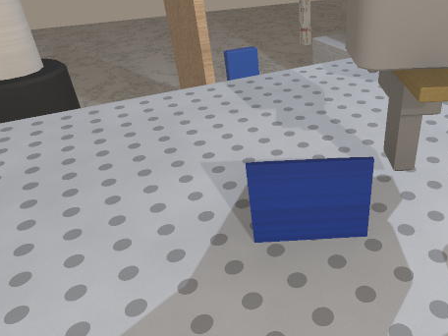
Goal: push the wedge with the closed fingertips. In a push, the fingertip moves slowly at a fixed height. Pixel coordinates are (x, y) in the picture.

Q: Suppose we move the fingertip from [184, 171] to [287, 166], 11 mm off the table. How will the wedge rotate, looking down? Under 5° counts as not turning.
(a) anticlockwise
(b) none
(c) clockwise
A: c
